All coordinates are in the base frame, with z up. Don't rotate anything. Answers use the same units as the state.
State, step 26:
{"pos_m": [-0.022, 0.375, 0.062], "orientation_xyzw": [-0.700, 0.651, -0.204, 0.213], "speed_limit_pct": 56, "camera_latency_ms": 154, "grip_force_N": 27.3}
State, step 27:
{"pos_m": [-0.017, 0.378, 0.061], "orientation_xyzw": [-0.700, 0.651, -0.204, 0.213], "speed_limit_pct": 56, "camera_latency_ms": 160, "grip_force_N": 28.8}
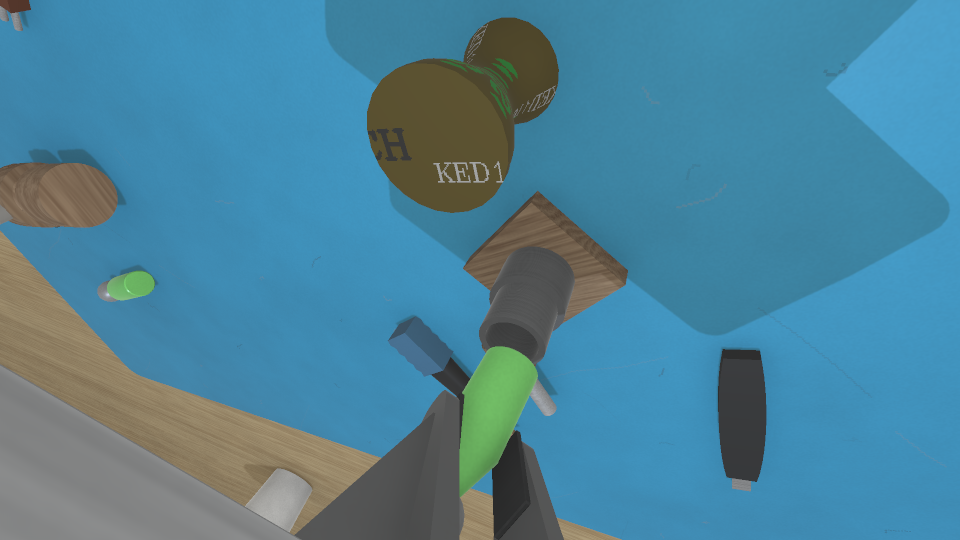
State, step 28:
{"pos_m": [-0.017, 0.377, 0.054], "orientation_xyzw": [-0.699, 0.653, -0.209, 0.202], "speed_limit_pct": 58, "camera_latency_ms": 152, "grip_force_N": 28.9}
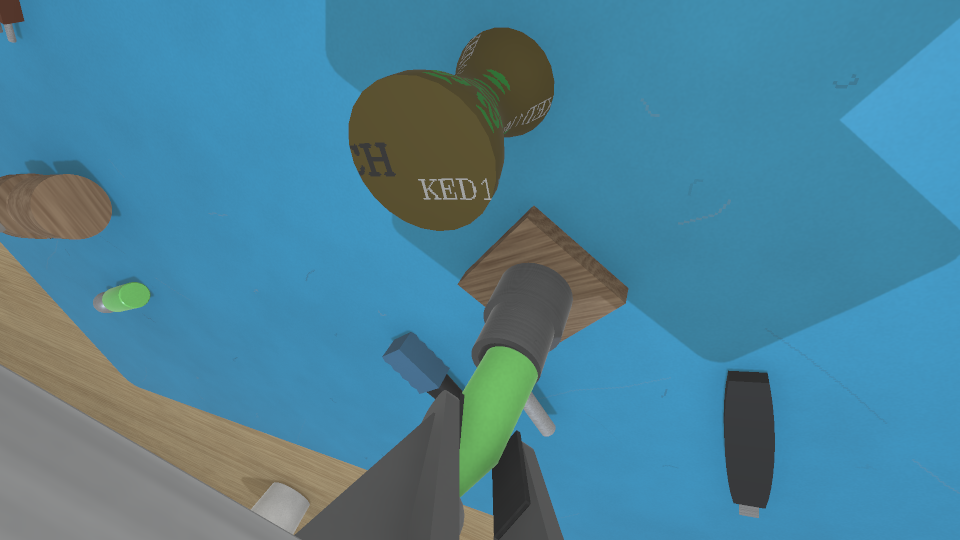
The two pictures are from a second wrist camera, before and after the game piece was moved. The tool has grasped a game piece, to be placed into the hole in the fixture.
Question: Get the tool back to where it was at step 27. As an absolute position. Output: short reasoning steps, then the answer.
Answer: Now at [-0.017, 0.377, 0.054]
Move by [0.000, 0.001, 0.007]
x: -0.017 + 0.000 = -0.017
y: 0.377 + 0.001 = 0.378
z: 0.054 + 0.007 = 0.061
So: [-0.017, 0.378, 0.061]
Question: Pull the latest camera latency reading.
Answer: 152 ms
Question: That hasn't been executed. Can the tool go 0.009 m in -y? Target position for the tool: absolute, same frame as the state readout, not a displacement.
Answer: [-0.017, 0.368, 0.054]
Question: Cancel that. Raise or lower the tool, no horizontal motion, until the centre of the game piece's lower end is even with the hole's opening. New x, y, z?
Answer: [-0.017, 0.377, 0.053]
